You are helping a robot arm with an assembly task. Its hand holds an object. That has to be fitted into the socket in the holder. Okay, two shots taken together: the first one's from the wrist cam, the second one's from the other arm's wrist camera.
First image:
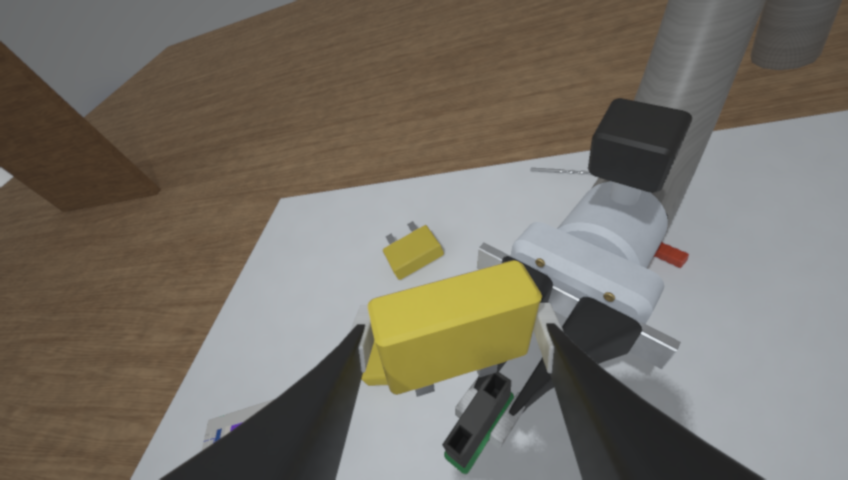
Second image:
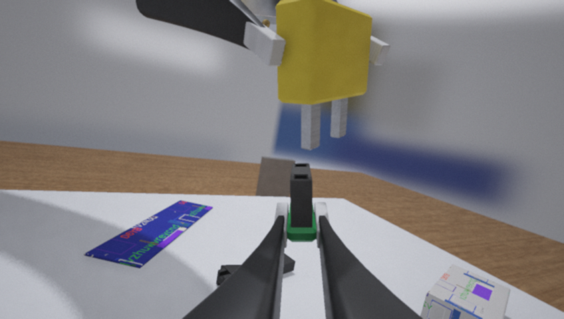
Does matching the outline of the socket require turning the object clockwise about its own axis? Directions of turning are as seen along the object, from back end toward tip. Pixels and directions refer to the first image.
No

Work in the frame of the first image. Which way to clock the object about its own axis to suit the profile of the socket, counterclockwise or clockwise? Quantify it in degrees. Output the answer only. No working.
Counterclockwise, 35°

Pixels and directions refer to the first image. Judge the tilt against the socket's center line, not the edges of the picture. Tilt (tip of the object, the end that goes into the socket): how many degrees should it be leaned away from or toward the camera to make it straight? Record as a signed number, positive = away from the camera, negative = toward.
7°

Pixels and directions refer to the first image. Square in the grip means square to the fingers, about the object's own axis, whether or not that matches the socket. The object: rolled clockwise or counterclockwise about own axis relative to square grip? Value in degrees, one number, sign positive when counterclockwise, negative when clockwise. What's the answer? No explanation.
18

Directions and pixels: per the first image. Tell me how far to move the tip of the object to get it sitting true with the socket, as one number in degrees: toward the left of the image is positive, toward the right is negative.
-6°

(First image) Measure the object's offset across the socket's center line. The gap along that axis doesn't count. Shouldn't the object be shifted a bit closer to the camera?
Yes

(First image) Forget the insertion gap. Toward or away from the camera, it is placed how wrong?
Too far away from the camera
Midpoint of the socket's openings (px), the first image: (477, 411)
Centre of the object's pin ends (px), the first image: (455, 379)
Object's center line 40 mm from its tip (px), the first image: (454, 312)
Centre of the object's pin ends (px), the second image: (325, 141)
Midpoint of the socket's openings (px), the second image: (300, 170)
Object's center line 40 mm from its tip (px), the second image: (329, 31)
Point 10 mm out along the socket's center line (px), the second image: (300, 146)
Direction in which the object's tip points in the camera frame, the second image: [0.02, 0.95, 0.32]
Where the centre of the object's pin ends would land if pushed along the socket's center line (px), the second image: (325, 171)
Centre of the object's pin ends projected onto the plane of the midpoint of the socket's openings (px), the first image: (458, 390)

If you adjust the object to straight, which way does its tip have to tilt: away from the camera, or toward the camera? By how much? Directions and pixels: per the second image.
Toward the camera, 9 degrees

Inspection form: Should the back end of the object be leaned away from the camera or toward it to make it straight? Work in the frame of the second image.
The back end should be leaned 9° away from the camera.
